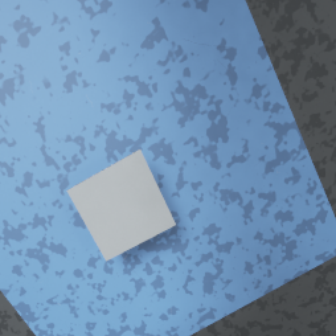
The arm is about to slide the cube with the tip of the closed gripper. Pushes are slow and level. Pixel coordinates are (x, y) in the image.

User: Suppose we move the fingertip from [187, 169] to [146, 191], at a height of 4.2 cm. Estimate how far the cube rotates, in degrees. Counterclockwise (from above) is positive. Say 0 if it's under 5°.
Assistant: 0
